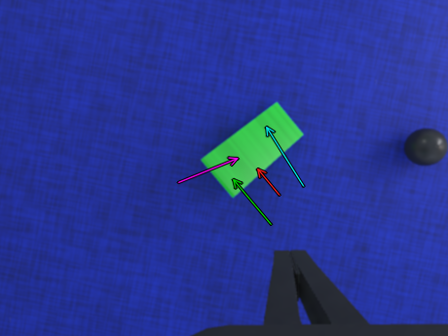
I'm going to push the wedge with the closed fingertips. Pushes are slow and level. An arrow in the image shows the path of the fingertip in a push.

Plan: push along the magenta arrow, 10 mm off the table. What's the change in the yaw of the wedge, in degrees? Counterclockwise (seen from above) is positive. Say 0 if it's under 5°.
0
